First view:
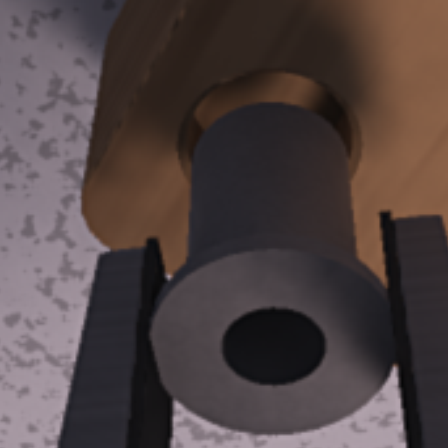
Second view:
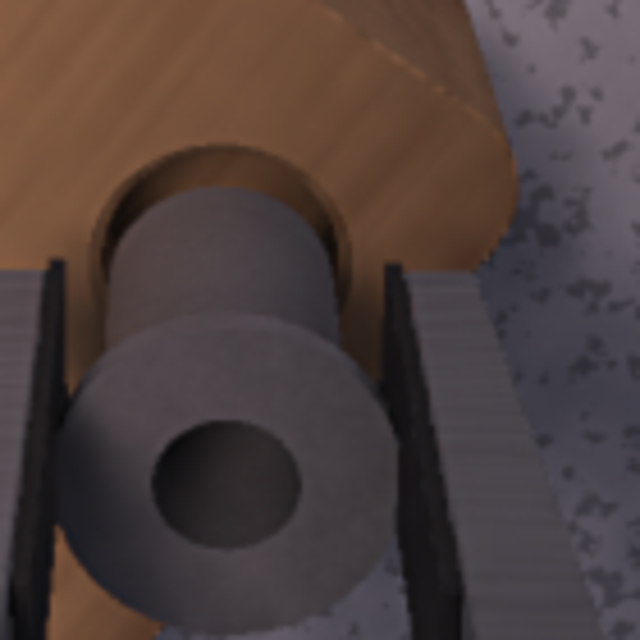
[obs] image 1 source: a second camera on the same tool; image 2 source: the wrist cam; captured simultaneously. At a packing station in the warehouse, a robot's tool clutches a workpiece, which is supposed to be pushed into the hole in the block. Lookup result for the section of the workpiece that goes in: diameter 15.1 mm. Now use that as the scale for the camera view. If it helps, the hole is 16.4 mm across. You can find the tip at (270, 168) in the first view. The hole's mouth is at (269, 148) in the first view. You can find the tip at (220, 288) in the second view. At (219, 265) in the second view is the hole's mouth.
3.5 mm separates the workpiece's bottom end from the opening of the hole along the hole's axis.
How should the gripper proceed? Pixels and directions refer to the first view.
It's lined up and straight, so slide it straight in.
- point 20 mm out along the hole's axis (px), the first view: (272, 276)
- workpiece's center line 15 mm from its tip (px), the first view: (272, 265)
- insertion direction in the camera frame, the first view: [0.01, -0.61, 0.80]
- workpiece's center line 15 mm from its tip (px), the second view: (223, 396)
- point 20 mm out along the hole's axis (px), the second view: (223, 408)
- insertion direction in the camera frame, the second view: [0.07, -0.36, 0.93]
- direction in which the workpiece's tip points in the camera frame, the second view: [0.07, -0.36, 0.93]
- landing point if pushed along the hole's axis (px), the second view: (219, 265)
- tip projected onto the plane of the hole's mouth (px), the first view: (269, 148)
